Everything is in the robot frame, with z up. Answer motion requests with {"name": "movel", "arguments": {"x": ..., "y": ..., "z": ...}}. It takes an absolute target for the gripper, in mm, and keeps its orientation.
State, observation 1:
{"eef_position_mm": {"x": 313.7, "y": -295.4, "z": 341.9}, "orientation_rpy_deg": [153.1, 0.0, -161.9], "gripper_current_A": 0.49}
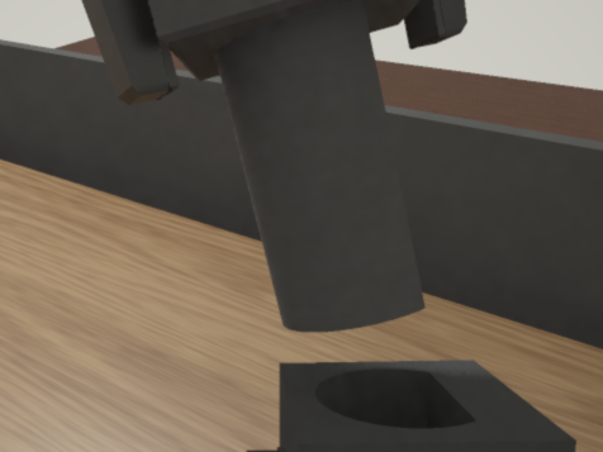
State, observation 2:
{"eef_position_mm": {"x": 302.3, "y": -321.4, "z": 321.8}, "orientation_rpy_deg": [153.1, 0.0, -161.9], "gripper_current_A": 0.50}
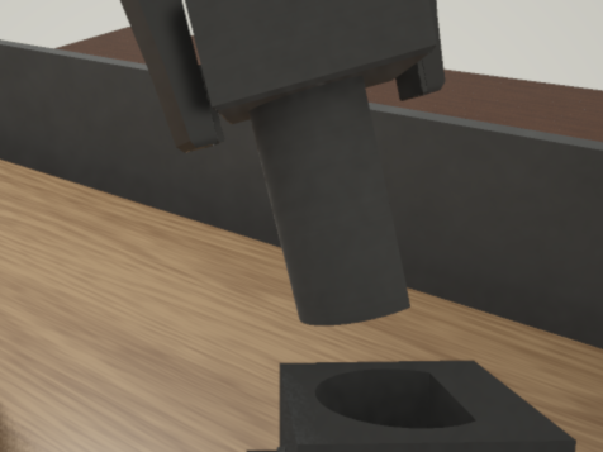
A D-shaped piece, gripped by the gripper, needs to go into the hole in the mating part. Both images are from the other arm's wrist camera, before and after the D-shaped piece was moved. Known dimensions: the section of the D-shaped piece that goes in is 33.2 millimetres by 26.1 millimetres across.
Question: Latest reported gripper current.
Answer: 0.50 A
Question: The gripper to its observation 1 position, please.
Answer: {"name": "movel", "arguments": {"x": 313.7, "y": -295.4, "z": 341.9}}
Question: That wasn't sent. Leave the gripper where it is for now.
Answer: {"name": "movel", "arguments": {"x": 302.3, "y": -321.4, "z": 321.8}}
